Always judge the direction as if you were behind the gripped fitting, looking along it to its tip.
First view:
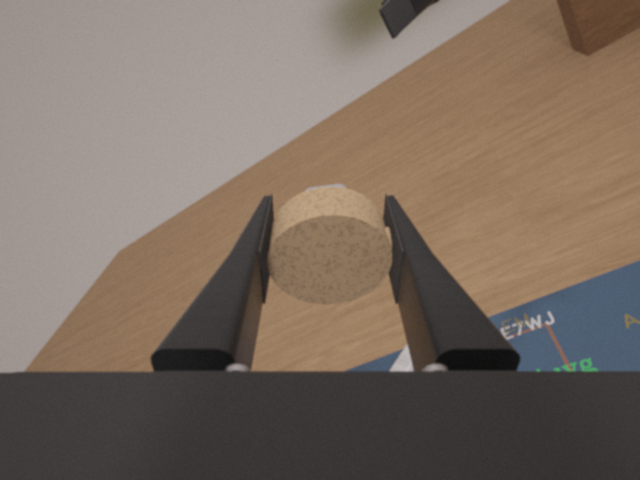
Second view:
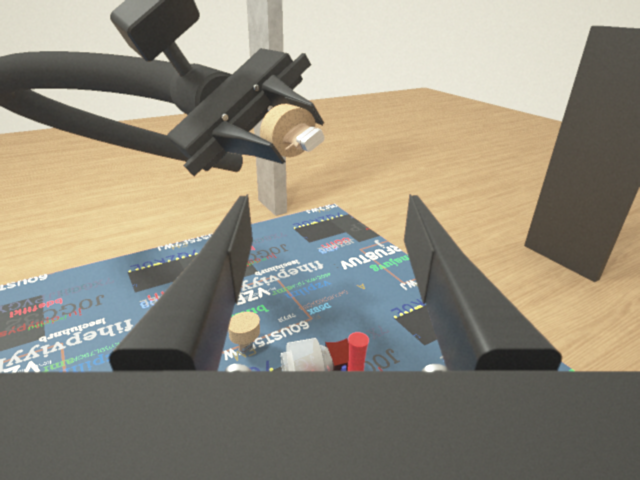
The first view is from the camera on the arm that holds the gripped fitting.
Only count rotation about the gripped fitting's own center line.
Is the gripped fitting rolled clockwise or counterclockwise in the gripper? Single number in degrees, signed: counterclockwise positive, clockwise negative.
8
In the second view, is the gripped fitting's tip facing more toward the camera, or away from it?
toward
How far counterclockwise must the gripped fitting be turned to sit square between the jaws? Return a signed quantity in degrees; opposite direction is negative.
-8
